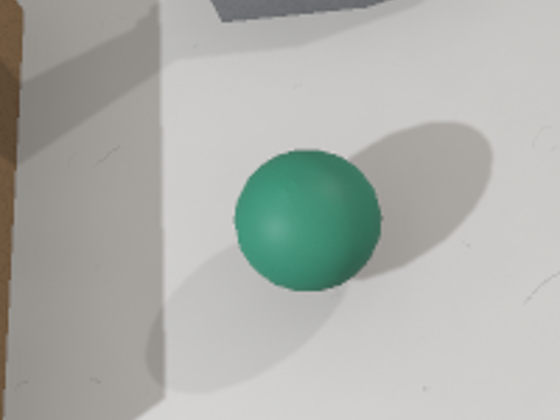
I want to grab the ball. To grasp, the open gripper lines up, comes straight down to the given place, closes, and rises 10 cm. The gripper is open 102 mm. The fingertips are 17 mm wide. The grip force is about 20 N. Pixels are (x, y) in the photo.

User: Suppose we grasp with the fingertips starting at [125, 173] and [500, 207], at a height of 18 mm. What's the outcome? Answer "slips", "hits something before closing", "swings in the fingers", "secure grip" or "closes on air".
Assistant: secure grip
